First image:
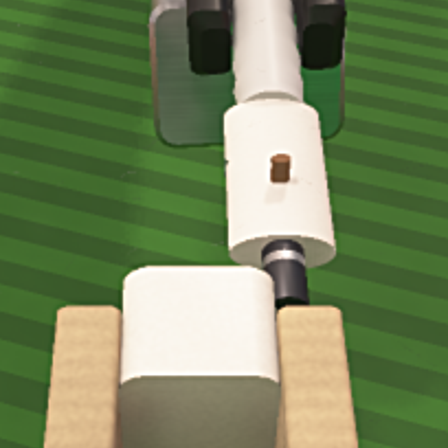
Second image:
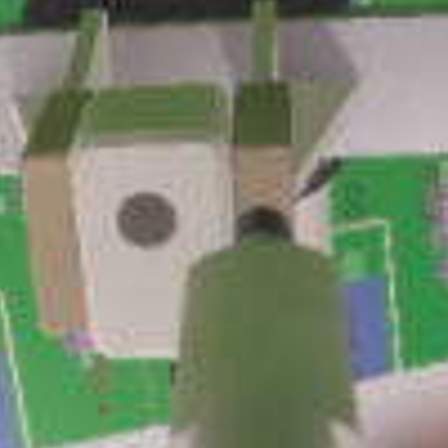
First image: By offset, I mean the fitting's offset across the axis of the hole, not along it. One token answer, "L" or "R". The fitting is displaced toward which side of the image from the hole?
R
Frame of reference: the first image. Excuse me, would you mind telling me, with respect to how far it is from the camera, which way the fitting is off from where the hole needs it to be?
Too far from the camera
